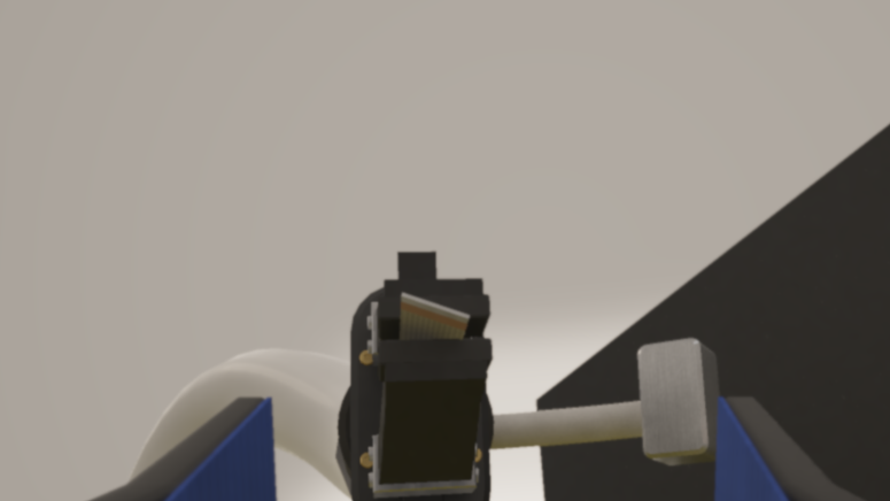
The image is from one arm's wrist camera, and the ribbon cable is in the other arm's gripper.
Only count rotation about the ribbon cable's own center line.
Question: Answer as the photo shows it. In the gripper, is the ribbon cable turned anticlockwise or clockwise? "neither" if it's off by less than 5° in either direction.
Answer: clockwise

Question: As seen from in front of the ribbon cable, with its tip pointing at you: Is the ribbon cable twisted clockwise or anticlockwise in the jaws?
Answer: clockwise

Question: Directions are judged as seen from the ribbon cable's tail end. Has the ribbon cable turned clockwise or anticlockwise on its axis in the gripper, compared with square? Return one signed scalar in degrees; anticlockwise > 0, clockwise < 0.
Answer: 21

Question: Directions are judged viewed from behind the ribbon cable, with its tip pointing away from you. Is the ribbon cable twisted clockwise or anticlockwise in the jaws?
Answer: anticlockwise
